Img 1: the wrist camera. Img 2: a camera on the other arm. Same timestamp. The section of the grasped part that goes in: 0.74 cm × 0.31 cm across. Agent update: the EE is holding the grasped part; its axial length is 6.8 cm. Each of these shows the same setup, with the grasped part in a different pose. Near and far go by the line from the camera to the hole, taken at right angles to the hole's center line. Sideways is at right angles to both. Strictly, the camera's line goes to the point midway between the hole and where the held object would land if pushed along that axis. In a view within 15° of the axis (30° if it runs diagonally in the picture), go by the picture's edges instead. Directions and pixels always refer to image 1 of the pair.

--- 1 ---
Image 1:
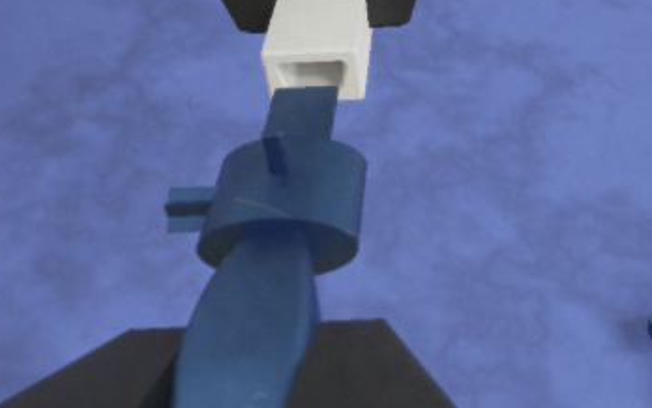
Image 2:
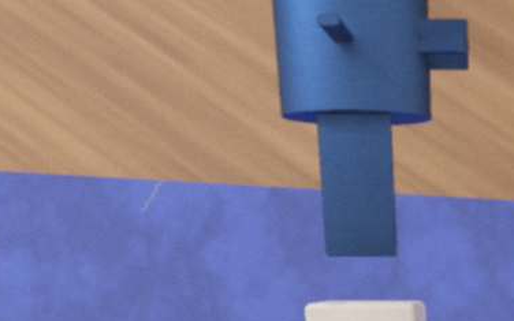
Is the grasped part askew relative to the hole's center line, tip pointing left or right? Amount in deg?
0°
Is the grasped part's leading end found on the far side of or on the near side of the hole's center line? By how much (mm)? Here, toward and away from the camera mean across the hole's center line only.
0.1 mm to the near side
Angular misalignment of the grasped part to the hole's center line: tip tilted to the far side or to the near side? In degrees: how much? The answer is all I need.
0°
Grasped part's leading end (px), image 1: (308, 97)
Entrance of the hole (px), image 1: (313, 77)
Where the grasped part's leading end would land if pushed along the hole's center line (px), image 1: (313, 76)
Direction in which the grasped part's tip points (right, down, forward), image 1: [-0.01, -0.69, 0.73]
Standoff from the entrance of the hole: 4.8 mm

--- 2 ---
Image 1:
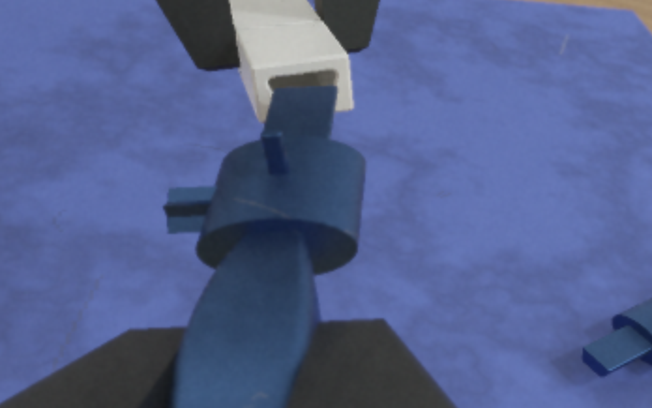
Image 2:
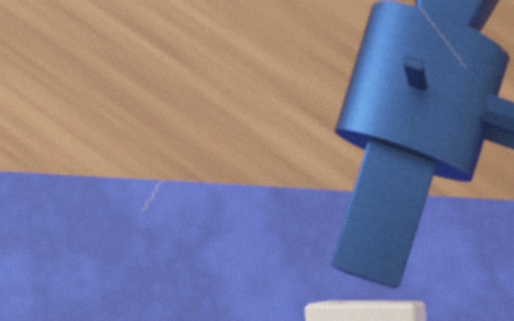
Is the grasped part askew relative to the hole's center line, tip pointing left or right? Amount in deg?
20° right
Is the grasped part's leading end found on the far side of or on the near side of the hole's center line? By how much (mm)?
0.1 mm to the far side
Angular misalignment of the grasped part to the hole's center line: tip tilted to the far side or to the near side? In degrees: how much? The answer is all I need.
3° to the near side
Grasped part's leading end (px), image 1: (307, 97)
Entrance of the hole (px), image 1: (303, 89)
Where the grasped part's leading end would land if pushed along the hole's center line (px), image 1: (303, 90)
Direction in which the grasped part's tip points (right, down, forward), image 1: [-0.02, -0.69, 0.73]
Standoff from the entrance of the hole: 2.5 mm

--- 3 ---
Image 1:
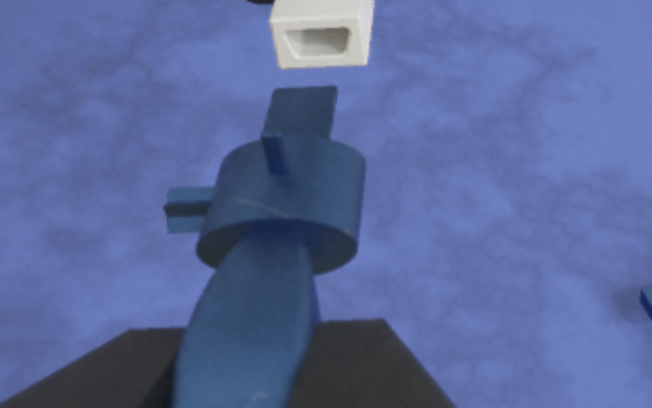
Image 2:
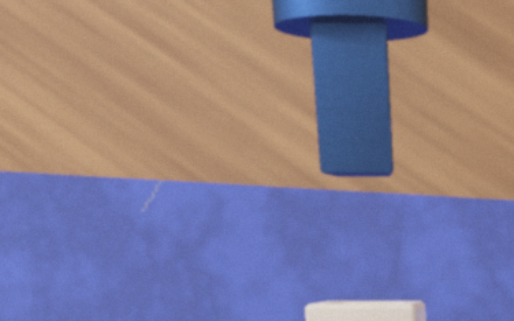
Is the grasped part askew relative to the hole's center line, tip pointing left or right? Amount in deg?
0°
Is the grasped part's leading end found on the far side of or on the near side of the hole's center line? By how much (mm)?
0.0 mm
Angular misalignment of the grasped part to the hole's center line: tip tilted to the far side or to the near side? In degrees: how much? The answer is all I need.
0°
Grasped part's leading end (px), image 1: (307, 97)
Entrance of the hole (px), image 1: (318, 43)
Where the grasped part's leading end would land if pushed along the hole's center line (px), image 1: (318, 43)
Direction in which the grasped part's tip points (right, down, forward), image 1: [-0.02, -0.69, 0.73]
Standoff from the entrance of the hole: 12.9 mm

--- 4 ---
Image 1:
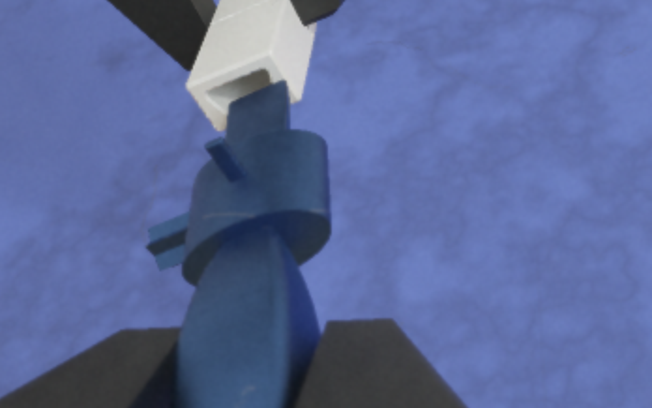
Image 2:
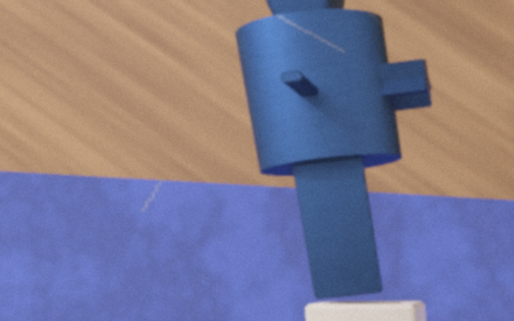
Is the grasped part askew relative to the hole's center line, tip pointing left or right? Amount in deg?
6° left
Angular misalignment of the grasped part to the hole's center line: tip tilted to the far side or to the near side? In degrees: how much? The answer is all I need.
3° to the far side
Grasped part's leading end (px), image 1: (263, 100)
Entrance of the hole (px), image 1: (243, 94)
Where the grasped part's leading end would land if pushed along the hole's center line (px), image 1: (263, 97)
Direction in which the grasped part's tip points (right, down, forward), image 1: [-0.13, -0.68, 0.72]
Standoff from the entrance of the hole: 0.7 mm
